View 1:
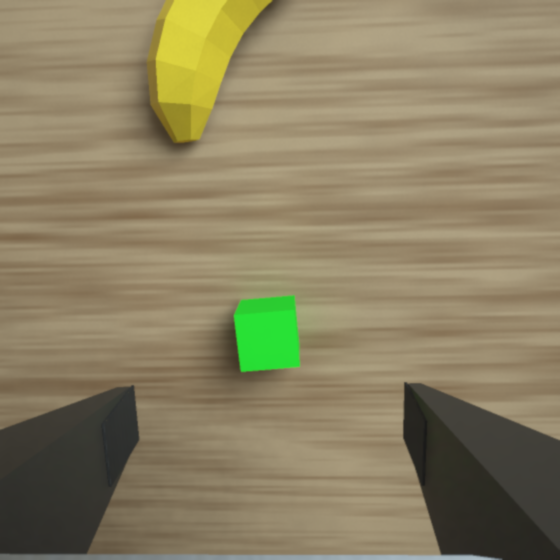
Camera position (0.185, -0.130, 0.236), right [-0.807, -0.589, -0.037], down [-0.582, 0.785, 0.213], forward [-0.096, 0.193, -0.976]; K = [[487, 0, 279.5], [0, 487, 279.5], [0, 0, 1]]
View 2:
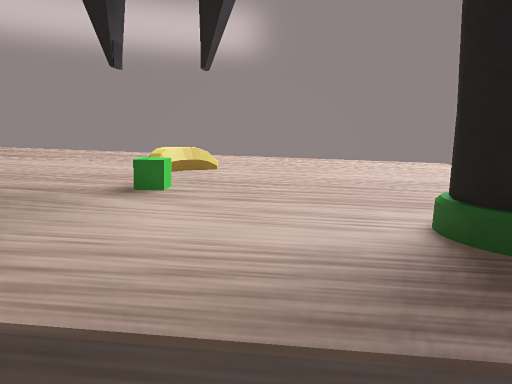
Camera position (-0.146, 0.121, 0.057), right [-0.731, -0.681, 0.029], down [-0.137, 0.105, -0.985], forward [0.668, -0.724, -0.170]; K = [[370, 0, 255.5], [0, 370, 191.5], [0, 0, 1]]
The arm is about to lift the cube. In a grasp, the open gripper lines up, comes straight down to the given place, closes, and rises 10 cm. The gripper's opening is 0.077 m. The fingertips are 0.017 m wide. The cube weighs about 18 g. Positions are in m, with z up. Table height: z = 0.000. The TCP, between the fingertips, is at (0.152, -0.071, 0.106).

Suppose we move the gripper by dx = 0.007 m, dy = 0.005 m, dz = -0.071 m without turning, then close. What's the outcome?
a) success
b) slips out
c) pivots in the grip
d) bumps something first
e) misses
e

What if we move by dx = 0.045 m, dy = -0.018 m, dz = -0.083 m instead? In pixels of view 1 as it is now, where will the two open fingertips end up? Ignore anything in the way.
(135, 236) and (310, 232)
